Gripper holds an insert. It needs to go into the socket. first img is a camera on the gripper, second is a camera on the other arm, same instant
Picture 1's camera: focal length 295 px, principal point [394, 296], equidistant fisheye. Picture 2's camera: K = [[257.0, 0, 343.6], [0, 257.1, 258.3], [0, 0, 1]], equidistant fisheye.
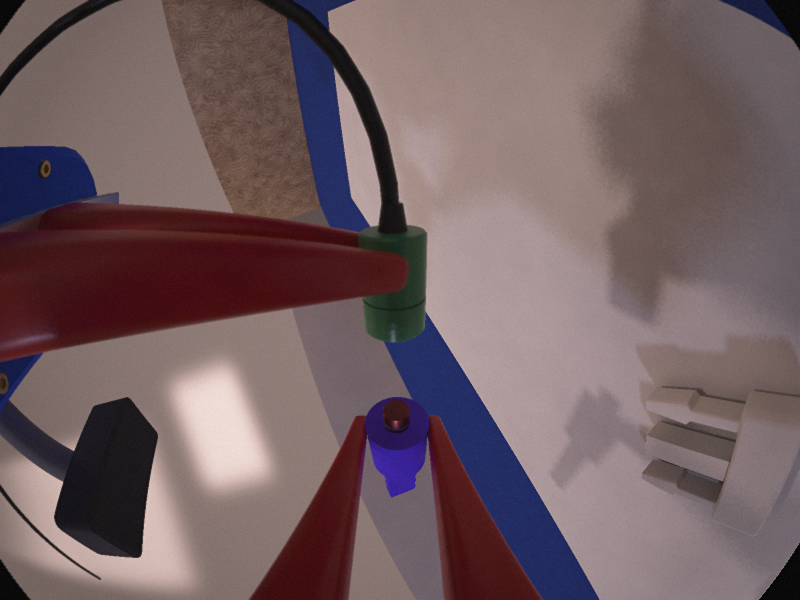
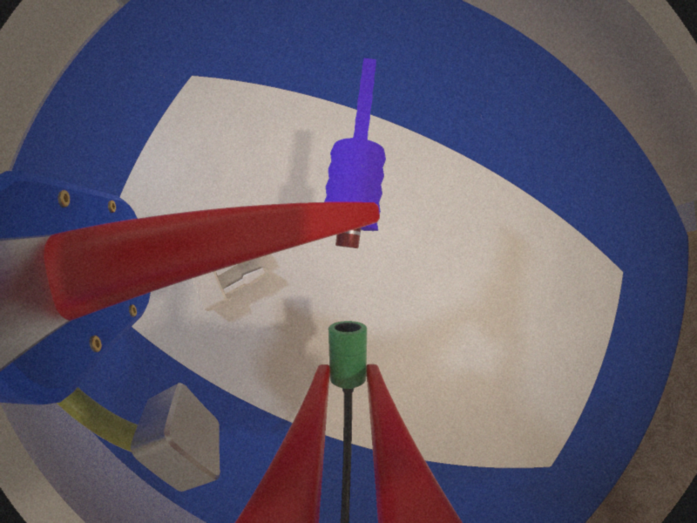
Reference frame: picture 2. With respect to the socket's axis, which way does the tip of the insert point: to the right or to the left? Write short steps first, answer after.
Tip at [346, 247]
50 mm back along its center line: [362, 121]
If it were straight, that would be at [345, 116]
The difference has a component of 17.2 px to the right
At about 2.6 px/mm, that's 17.2 / 2.6 = 6.6 mm
Its tail end leans asin(6.6 / 50) = 8° that way, so its tip points to the left
So: left
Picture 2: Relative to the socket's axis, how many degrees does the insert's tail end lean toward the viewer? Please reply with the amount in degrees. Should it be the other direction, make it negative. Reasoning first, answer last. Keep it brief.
Tip at [346, 247]
50 mm back along its center line: [362, 121]
If it were straight, that would be at [345, 116]
The difference has a component of 3.9 px away from the viewer
At about 1.05 px/mm, that's 3.9 / 1.05 = 3.7 mm
Its tail end leans asin(3.7 / 50) = 4° that way, so its tip points toward the viewer
So: -4
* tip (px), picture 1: [396, 409]
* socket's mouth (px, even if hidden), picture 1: [394, 326]
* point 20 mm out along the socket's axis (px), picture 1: [396, 385]
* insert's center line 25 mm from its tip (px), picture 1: [398, 445]
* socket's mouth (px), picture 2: [347, 327]
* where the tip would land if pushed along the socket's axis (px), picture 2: [347, 327]
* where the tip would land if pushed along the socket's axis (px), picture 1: [394, 326]
